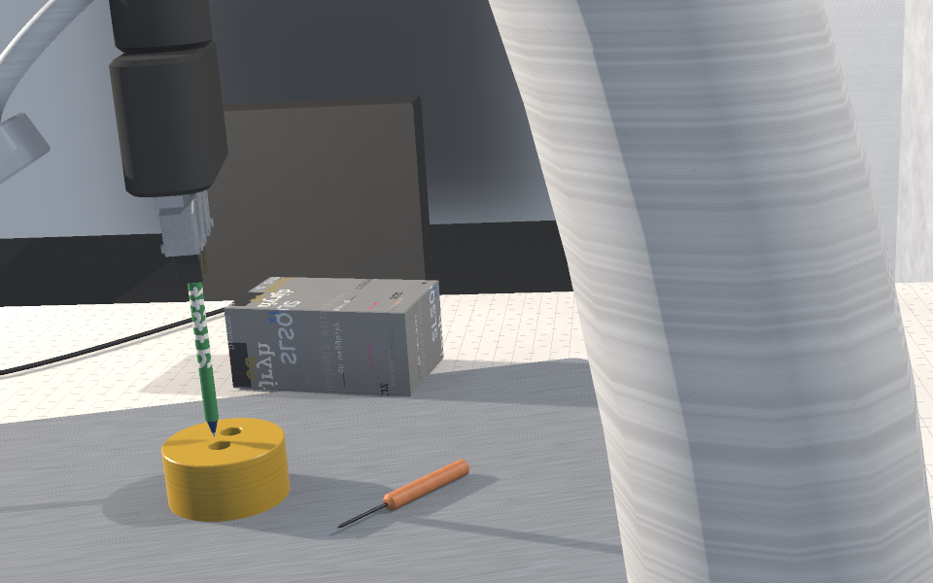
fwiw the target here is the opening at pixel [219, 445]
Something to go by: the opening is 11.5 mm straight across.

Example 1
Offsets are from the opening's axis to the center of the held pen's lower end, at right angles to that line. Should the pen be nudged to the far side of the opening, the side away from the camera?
No
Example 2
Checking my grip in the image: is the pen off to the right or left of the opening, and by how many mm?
Left, 2 mm
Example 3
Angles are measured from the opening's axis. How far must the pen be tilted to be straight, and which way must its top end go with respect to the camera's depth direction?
2 degrees, top end away from the camera
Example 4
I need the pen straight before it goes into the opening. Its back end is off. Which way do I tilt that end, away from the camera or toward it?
Away from the camera.
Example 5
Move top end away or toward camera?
away
